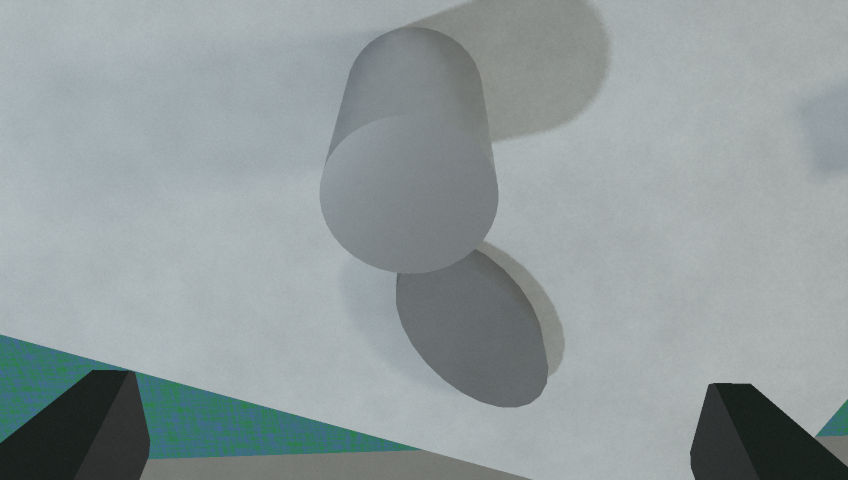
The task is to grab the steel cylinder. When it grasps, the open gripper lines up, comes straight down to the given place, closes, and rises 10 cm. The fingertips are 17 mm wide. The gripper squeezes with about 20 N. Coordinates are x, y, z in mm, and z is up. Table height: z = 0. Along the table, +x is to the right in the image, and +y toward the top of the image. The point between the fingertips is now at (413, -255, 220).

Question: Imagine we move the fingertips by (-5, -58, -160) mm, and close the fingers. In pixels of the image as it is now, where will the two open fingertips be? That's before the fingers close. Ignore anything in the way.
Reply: (297, 216) and (528, 221)

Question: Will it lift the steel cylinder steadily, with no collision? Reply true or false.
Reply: false

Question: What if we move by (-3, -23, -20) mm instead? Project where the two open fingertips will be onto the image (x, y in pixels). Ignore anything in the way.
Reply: (183, 424) and (629, 433)
